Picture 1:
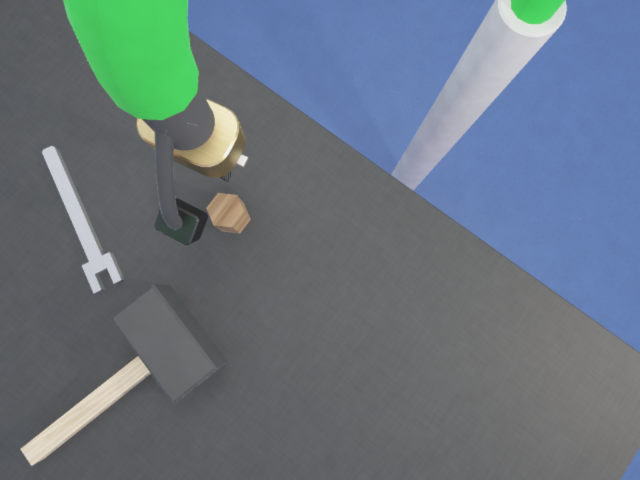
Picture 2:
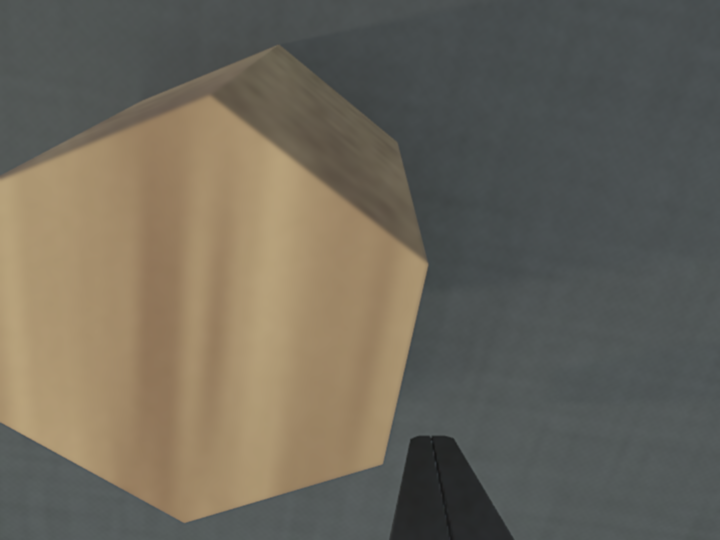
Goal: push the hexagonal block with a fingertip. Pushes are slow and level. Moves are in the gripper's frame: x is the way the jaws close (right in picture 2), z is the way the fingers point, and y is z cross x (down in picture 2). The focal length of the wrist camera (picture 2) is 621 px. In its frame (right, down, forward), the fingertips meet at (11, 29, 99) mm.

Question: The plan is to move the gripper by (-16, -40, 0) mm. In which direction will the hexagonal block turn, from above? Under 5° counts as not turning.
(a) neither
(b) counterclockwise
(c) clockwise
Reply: b
